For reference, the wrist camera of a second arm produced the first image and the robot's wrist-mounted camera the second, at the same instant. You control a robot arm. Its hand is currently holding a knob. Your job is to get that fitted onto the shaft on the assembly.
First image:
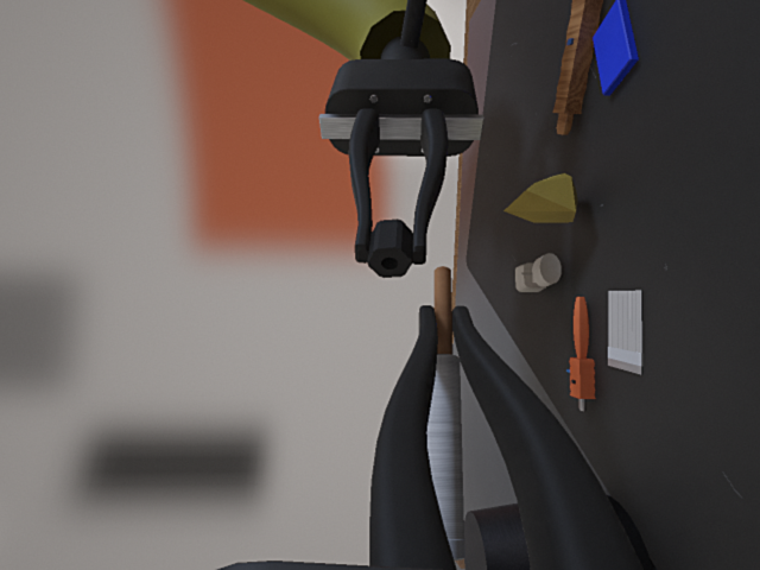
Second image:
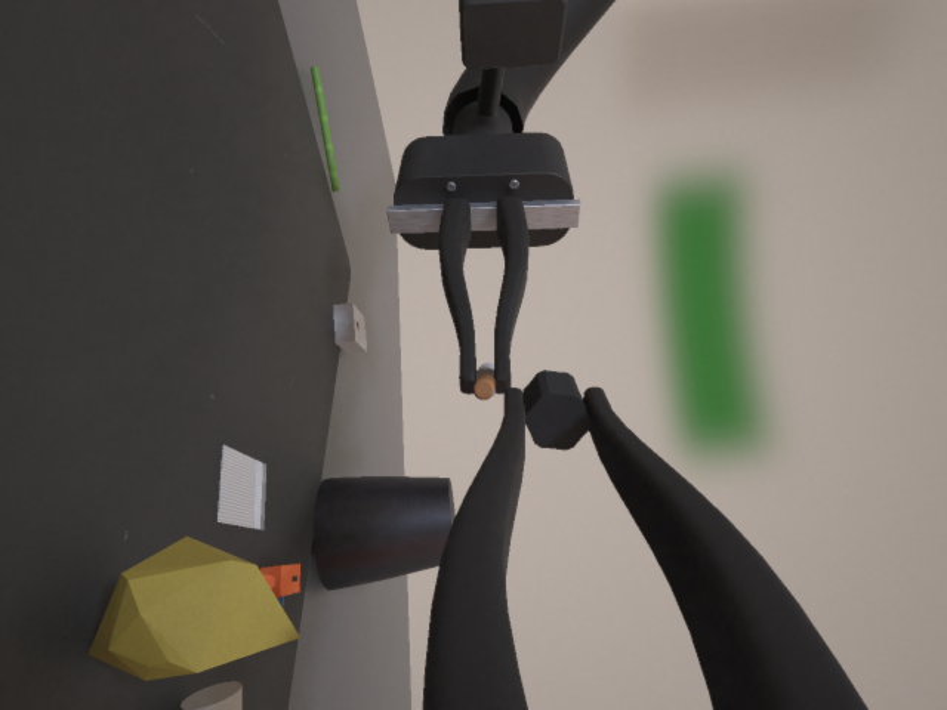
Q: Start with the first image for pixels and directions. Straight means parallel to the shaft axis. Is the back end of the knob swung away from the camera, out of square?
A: Yes

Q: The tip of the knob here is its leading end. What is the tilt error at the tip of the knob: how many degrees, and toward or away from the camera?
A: 19° toward the camera

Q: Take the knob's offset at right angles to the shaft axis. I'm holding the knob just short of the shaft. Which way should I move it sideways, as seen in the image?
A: Right.

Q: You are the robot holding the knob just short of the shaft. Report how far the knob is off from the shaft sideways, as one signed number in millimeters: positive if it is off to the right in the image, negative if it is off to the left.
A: -24 mm

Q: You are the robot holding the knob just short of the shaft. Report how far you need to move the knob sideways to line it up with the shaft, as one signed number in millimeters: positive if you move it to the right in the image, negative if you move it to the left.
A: +24 mm

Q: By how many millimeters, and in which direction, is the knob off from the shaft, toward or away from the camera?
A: 2 mm away from the camera

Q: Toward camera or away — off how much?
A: 2 mm away from the camera.

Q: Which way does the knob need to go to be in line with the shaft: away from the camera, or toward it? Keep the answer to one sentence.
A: It needs to go toward the camera.
